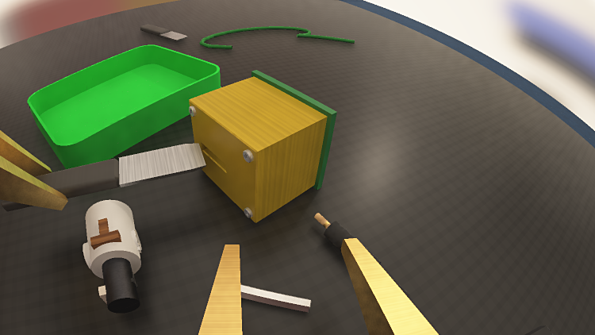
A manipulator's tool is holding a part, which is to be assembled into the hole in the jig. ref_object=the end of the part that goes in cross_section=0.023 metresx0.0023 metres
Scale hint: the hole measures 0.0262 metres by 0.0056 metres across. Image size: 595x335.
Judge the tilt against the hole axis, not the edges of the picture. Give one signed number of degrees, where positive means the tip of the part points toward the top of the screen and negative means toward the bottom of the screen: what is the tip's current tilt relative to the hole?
-14
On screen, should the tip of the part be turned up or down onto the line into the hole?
up
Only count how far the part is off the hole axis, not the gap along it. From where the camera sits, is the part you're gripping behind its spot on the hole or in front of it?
In front
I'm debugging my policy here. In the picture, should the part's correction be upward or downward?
Downward
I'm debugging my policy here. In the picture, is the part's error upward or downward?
Upward
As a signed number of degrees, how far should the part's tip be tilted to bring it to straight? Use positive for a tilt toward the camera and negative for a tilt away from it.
-14°
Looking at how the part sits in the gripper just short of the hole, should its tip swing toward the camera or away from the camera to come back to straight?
Its tip should swing 14° away from the camera.
